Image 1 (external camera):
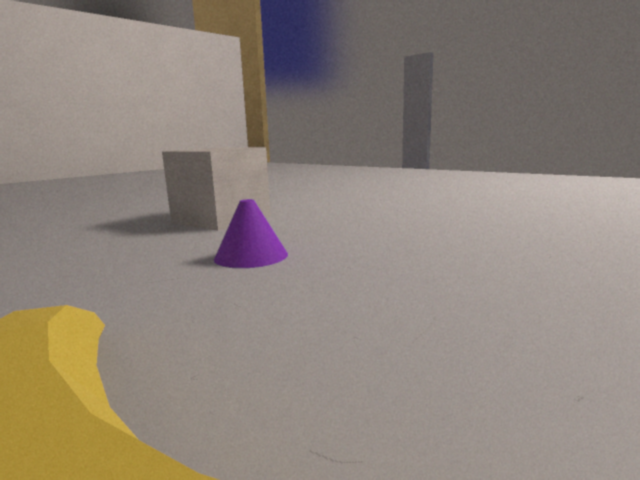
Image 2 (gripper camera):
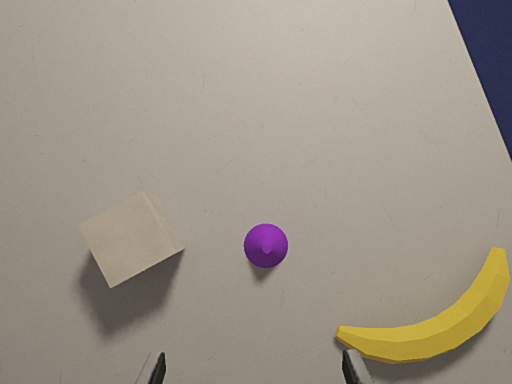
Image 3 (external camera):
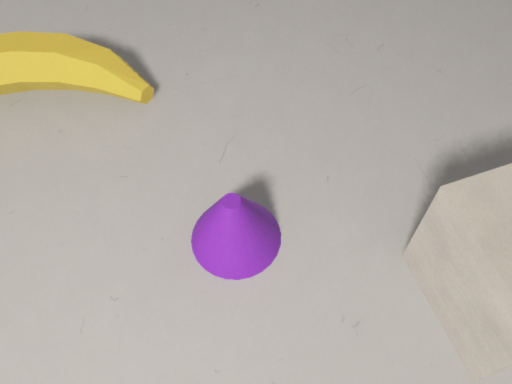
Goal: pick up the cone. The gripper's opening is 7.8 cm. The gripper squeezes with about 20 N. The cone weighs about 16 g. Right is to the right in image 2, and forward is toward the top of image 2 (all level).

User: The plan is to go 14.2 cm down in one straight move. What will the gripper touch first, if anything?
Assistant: Nothing
